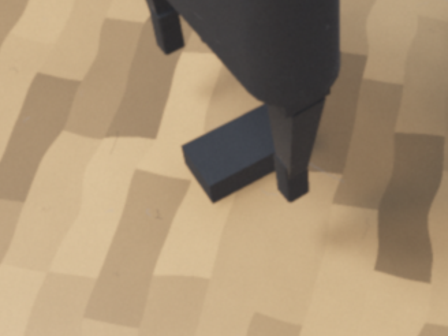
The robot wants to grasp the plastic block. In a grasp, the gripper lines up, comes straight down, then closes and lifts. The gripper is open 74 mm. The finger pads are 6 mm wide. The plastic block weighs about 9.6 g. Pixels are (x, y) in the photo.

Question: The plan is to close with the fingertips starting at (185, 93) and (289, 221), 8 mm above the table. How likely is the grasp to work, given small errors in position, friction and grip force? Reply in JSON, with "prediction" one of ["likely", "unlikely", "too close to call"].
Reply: {"prediction": "likely"}
